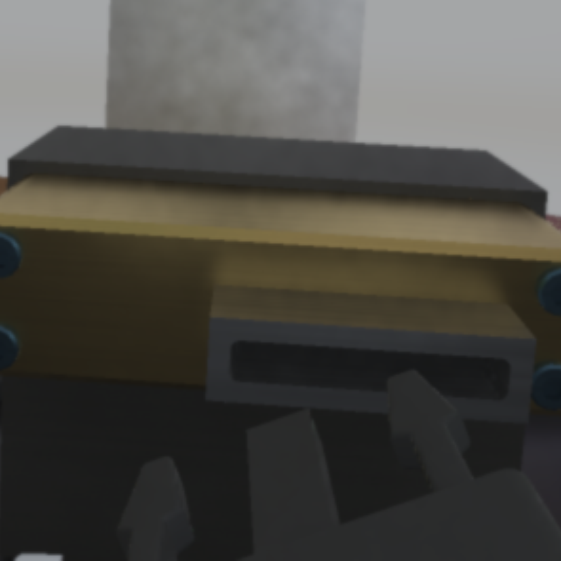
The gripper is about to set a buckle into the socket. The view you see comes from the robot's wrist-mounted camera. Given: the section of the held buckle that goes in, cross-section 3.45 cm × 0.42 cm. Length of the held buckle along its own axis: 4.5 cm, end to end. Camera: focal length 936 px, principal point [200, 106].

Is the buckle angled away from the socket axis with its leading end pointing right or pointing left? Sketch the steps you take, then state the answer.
Leading end at [283, 434]
20 mm back along its center line: [299, 543]
If it were straight, that would be at [291, 544]
The difference has a component of 8.2 px right
At about 11.77 px/mm, that's 8.2 / 11.77 = 0.7 mm
Its back end leans asin(0.7 / 20) = 2° that way, so its leading end points left
Answer: left
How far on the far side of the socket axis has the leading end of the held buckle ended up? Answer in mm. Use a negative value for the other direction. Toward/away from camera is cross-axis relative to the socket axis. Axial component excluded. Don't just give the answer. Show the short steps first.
Leading end at [283, 434], socket at [368, 370]
Gap along the axis ≈ 22.2 mm
Pushed straight in, it lands at [278, 354]
Its miss has a component of 30.1 px to the near side
Scale that way ≈ 7.45 px/mm
Offset = 30.1 / 7.45 = 4.0 mm
Answer: -4.0
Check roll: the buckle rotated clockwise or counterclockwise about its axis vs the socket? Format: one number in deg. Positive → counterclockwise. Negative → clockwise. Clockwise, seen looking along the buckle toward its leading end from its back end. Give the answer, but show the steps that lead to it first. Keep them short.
Across its leading end, its midline runs from [147, 482] to [422, 385]
Matched to the socket, that would run from [137, 426] to [430, 443]
So it's rolled about 24° counterclockwise
Answer: 24
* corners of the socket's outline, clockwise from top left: [230, 339], [511, 359], [507, 400], [228, 380]
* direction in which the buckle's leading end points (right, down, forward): [0.02, -0.12, 0.99]
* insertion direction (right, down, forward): [0.06, -0.12, 0.99]
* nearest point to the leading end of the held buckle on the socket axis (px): [394, 453]
